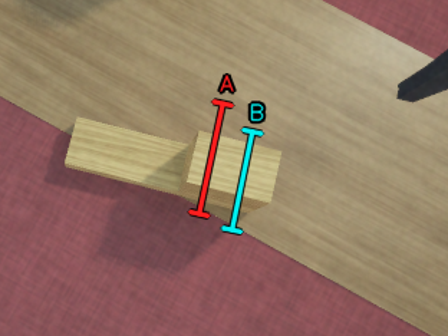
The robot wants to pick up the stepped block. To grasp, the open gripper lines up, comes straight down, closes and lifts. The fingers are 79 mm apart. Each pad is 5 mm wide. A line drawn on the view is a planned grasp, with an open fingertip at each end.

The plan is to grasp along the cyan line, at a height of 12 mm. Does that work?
Yes.
